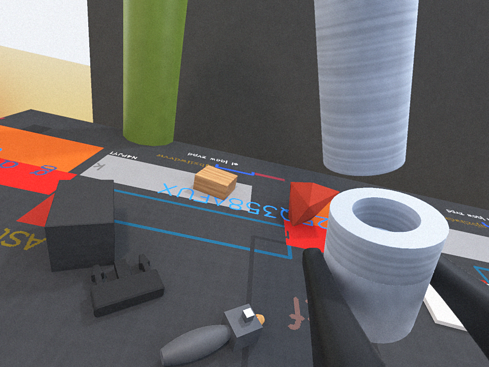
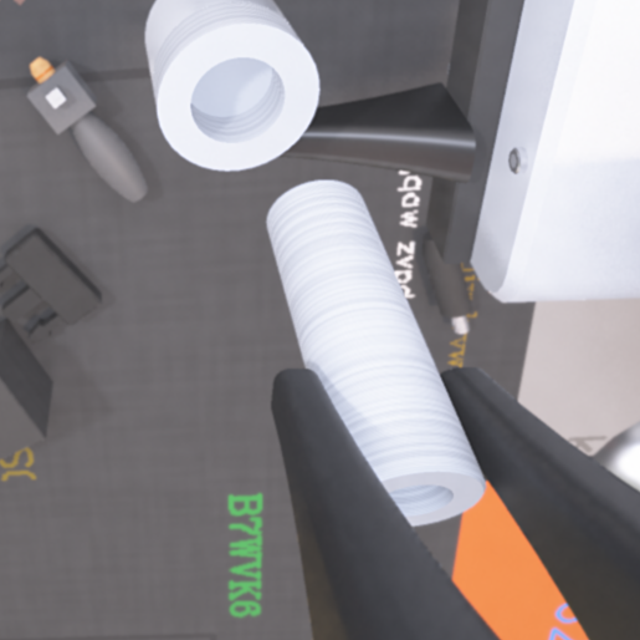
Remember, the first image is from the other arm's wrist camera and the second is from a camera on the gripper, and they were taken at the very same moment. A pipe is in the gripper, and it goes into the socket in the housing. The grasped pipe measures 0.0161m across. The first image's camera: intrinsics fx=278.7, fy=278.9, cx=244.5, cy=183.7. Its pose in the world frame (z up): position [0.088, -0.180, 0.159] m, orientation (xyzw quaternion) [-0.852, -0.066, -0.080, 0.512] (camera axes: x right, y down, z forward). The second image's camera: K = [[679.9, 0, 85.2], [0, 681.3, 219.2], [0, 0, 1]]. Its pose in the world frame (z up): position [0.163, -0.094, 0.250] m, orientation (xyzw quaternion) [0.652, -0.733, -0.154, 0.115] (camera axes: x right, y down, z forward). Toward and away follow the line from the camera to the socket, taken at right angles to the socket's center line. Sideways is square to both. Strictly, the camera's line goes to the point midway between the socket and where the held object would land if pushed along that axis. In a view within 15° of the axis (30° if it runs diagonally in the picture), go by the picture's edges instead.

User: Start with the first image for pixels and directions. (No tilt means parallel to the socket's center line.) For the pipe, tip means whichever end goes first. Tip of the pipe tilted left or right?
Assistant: Right
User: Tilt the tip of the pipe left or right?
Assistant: Left
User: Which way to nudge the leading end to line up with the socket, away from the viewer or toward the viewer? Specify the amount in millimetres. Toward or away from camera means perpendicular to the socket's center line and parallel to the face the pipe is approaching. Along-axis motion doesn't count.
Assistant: 14.1 mm away
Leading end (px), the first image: (362, 159)
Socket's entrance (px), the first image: (385, 213)
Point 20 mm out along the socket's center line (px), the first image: (401, 143)
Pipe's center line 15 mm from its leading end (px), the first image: (362, 86)
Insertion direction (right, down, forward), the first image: [0.03, 0.89, 0.46]
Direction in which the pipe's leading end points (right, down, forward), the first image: [0.18, 0.88, 0.44]
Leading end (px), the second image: (314, 216)
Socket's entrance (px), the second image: (237, 101)
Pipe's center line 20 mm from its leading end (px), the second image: (347, 309)
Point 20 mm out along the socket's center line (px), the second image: (259, 157)
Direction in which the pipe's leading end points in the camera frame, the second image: [0.00, -0.69, 0.72]
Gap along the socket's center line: 20.2 mm
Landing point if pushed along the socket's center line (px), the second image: (287, 156)
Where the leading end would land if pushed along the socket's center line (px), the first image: (348, 234)
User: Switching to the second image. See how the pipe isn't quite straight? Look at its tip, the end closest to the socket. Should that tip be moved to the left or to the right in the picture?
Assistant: Left
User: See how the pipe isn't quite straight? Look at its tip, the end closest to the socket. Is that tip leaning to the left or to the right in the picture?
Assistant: Right
